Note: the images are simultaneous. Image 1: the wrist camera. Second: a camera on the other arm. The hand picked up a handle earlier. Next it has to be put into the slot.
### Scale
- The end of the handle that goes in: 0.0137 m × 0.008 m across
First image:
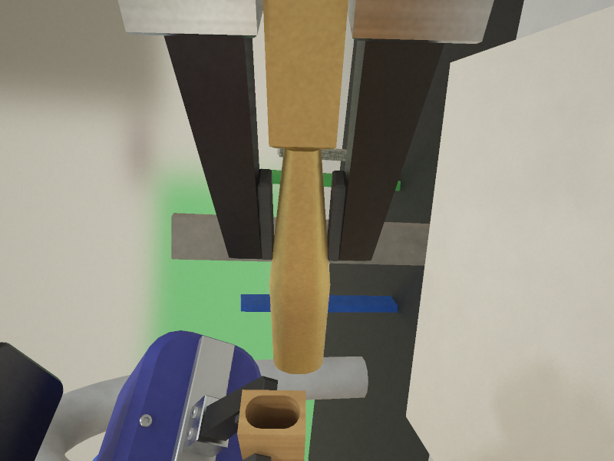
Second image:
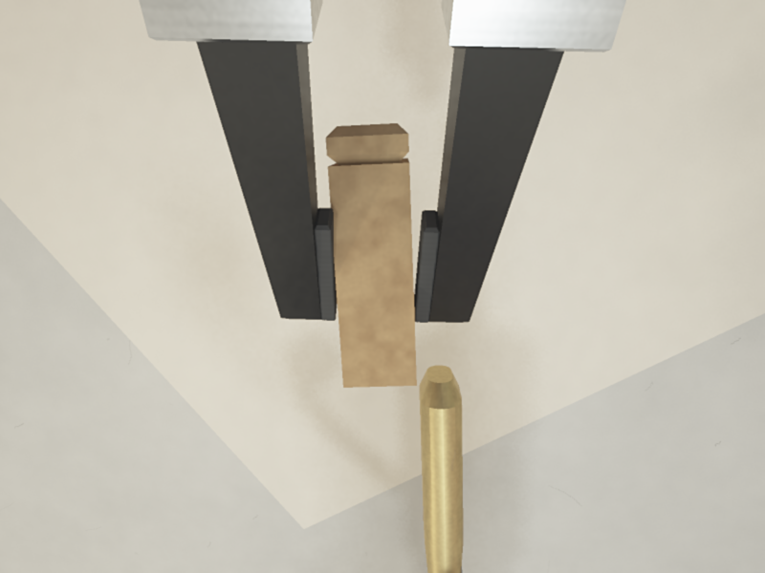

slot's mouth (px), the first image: (272, 411)
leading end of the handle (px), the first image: (298, 366)
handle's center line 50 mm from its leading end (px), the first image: (300, 241)
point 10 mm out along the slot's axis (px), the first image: (271, 394)
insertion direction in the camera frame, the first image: [-0.02, 0.72, 0.69]
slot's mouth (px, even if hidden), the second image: (381, 364)
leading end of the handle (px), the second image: (439, 373)
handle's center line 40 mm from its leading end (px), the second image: (443, 546)
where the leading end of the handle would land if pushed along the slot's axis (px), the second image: (439, 349)
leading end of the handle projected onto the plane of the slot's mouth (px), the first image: (297, 375)

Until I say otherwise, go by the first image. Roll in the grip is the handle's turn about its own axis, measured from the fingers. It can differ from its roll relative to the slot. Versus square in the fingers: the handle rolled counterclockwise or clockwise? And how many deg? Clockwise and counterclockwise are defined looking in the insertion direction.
0°

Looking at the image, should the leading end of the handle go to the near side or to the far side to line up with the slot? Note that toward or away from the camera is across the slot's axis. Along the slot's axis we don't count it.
near side

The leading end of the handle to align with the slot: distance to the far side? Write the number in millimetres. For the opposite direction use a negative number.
-10

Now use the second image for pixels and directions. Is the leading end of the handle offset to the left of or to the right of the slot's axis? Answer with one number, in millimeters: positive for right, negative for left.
11

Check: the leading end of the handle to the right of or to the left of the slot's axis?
right

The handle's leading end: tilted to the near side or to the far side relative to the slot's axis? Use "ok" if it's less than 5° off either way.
ok

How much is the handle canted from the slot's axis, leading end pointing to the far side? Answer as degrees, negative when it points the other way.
0

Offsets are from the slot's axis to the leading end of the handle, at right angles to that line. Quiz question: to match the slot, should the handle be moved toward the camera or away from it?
Toward it

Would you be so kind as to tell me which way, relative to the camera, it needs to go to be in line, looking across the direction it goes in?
Toward the camera
